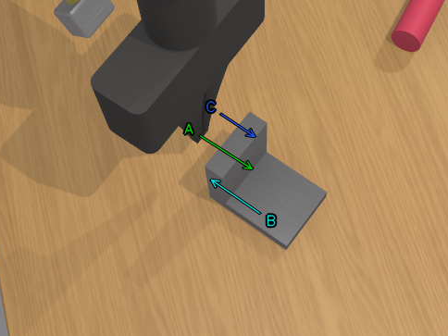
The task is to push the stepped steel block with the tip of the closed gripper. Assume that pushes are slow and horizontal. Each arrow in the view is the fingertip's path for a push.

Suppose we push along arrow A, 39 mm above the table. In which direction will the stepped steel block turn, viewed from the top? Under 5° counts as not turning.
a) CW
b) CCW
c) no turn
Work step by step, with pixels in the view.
The push goes from [200, 135] to [251, 168].
In the view, it goes mostly right.
The center of mass is at [252, 176]. Projected to the push's height, it's at [252, 168].
The push's line passes through the center of mass.
Pushing right, through the center of mass, slides it with almost no turn.
Answer: c
